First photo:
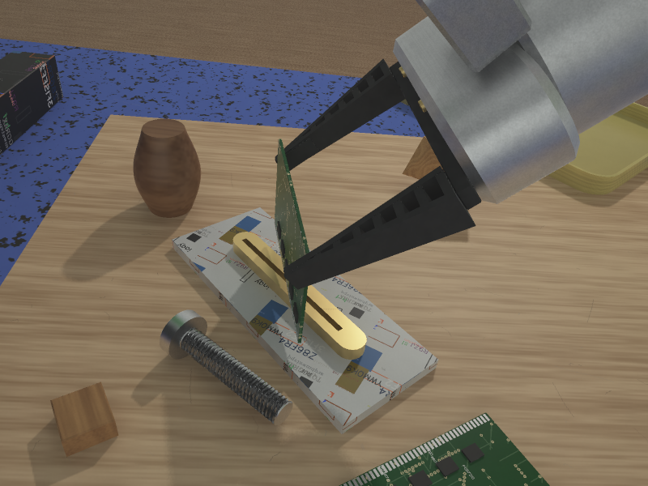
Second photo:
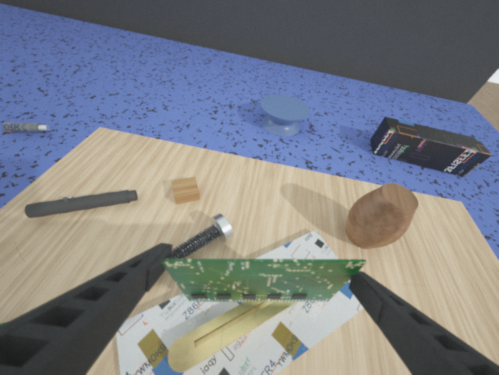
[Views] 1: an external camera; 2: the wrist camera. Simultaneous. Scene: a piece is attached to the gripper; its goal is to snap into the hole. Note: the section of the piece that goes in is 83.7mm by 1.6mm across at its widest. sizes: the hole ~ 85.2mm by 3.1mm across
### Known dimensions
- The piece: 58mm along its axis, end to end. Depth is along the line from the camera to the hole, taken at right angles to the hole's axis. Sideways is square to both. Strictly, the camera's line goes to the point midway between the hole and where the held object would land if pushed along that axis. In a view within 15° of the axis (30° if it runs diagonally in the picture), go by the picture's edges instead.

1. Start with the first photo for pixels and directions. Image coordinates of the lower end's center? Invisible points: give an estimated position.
(286, 277)
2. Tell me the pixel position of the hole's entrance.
(288, 280)
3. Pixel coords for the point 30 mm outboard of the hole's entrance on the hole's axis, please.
(291, 236)
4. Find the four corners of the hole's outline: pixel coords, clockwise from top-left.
(242, 240), (246, 238), (342, 327), (337, 330)
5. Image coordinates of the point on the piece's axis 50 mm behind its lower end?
(292, 204)
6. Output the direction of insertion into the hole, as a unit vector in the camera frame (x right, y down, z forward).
[-0.09, 0.79, 0.61]
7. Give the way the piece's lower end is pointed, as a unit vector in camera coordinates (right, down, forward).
[-0.10, 0.72, 0.69]
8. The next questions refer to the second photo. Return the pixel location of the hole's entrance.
(261, 305)
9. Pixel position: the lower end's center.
(258, 300)
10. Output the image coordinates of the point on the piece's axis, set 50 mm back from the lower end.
(262, 267)
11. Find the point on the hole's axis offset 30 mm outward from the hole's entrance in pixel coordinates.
(270, 291)
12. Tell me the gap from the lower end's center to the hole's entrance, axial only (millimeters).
5.0 mm
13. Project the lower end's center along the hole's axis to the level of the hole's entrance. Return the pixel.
(257, 302)
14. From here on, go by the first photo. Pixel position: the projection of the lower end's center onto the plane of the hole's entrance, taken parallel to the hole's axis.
(285, 284)
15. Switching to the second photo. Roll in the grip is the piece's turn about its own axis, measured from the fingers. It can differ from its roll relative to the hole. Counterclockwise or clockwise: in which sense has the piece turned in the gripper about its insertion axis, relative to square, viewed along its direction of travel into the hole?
Counterclockwise
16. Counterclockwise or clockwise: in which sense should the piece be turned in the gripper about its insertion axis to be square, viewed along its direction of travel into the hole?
Clockwise
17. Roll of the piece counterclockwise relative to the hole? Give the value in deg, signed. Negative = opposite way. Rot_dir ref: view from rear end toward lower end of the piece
-27.8
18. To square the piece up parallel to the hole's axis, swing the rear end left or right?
Right
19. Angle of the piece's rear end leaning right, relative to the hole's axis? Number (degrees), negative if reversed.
-5.5
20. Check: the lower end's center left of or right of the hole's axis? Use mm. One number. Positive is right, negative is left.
-3.0
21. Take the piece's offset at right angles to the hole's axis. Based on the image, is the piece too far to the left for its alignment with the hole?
Yes
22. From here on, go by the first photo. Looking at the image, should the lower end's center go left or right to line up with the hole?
Right
